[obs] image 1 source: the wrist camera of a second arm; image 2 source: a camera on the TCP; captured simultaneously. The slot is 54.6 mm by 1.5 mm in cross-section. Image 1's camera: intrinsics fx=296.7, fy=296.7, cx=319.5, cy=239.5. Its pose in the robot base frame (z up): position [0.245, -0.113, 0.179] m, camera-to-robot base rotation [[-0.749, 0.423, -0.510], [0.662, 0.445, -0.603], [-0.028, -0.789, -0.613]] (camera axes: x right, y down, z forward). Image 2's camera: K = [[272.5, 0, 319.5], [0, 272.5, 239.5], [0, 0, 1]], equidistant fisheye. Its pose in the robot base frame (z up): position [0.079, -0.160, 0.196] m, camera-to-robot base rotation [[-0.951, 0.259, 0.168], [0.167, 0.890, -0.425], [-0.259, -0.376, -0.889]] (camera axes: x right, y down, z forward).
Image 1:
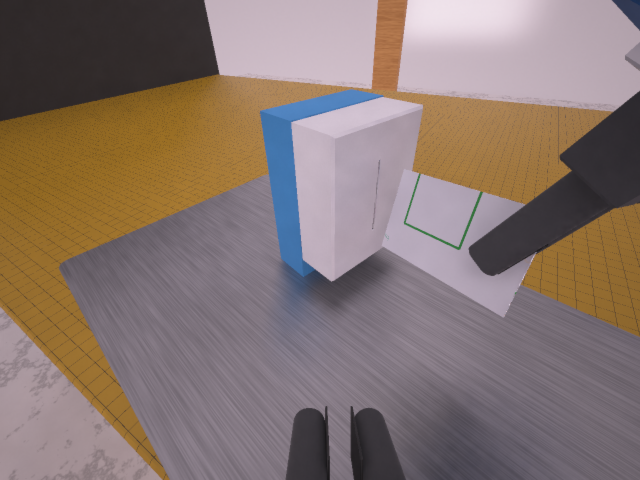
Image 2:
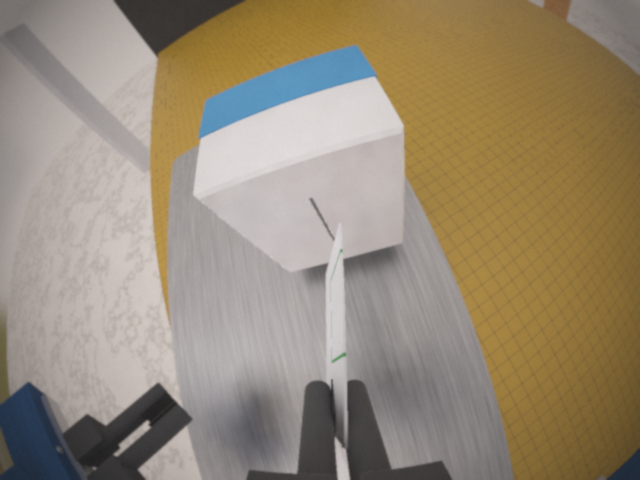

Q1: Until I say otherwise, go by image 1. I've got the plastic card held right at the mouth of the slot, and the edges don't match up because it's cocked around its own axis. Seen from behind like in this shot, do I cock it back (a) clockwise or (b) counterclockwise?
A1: b

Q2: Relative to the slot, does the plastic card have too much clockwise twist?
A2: Yes.

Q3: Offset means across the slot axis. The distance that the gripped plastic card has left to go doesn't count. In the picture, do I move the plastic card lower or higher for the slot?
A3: Move it higher in the picture.

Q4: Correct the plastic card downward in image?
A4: No

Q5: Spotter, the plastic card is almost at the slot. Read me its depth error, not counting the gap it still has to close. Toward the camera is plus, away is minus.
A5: -2 mm

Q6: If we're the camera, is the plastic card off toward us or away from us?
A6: away from us

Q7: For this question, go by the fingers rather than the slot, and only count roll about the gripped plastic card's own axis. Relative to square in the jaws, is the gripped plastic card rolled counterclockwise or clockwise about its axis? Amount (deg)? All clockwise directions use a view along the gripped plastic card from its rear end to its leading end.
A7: clockwise, 5°

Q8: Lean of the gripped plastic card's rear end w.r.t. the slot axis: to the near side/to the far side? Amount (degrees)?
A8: near side, 11°

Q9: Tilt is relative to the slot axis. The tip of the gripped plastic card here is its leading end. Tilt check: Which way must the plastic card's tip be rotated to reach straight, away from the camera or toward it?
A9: The tip must be rotated 11° toward the camera.

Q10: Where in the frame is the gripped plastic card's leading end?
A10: (392, 209)

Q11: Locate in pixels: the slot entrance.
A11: (376, 197)

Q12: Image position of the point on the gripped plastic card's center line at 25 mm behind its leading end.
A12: (422, 222)

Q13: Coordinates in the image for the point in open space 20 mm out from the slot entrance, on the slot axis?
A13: (399, 208)

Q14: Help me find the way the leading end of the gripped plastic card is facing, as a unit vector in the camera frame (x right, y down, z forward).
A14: [-0.54, -0.40, 0.74]

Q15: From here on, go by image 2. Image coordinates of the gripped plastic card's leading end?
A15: (332, 253)

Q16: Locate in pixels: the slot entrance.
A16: (325, 225)

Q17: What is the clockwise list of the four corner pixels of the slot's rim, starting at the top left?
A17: (309, 200), (312, 199), (337, 243), (335, 244)

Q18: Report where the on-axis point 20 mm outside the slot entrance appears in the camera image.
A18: (333, 261)

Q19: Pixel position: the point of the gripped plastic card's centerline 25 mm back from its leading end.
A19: (333, 301)

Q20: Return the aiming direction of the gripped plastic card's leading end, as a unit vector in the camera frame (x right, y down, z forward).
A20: [0.00, -0.86, 0.50]

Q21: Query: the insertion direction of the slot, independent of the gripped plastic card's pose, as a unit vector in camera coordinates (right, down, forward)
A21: [-0.17, -0.89, 0.43]

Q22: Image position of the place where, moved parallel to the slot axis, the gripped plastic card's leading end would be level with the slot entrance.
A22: (327, 227)

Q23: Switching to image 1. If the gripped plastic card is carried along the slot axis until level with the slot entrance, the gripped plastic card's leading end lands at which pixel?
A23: (375, 201)
